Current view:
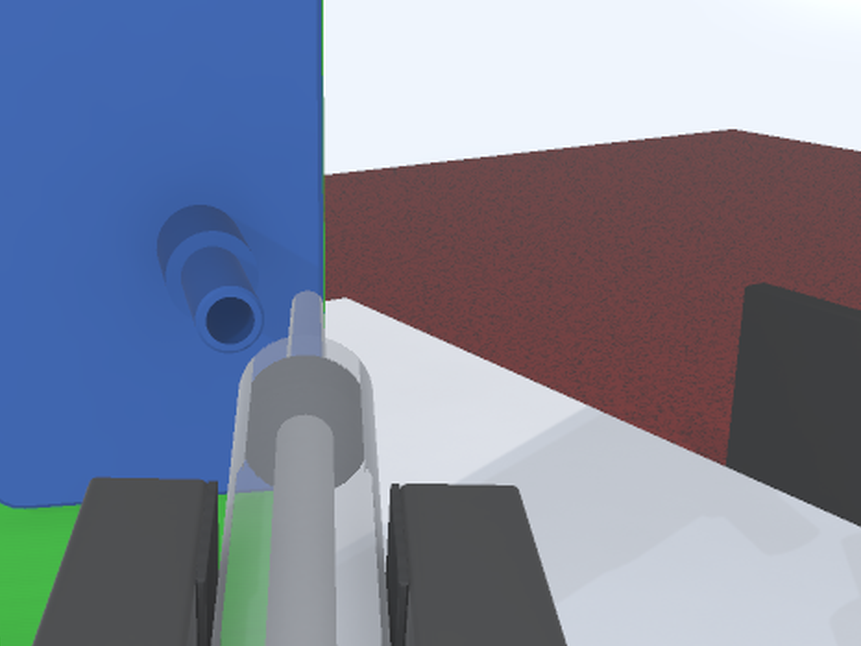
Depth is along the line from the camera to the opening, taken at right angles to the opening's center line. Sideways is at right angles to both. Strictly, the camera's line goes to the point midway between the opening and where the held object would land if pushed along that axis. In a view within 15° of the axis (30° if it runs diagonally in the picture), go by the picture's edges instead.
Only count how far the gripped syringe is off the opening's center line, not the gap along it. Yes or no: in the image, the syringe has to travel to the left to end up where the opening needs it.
Yes
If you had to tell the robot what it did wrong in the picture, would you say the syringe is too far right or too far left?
I'd say it's too far right.
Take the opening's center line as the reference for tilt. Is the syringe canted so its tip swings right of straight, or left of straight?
Right
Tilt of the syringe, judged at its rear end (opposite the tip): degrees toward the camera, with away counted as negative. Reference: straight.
-3°
